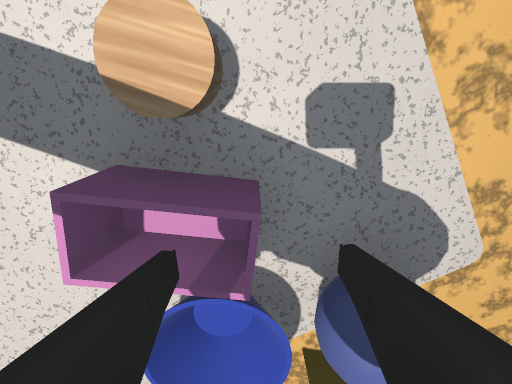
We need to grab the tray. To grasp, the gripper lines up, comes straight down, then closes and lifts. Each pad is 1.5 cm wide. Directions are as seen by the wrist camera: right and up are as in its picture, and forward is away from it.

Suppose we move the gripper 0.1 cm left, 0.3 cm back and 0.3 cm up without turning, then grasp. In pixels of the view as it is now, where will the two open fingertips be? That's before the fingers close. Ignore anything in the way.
[173, 259] and [337, 254]

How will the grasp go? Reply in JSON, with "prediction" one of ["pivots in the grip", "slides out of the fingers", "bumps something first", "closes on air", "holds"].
{"prediction": "closes on air"}
